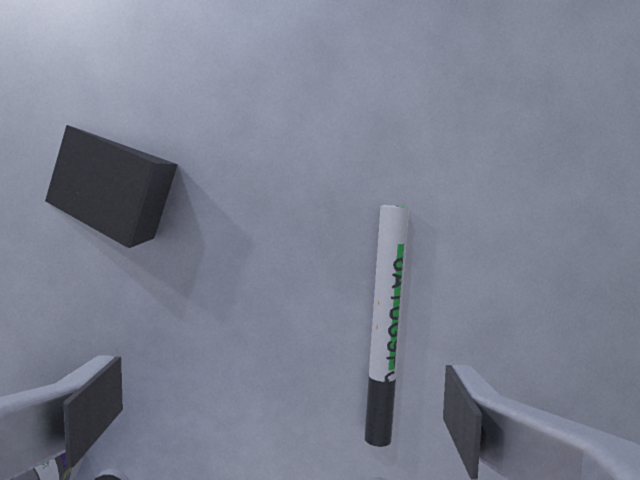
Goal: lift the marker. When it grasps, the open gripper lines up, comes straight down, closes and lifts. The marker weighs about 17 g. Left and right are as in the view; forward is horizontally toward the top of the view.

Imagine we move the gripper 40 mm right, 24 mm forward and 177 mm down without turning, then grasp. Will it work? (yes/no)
yes
